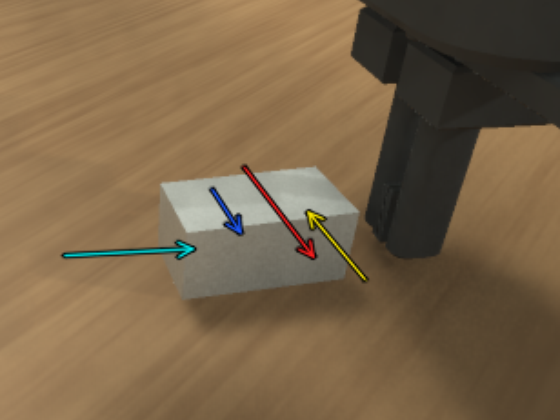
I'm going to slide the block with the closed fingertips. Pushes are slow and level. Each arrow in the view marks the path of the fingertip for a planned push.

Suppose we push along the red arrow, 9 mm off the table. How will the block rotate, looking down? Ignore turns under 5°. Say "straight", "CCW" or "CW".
CW
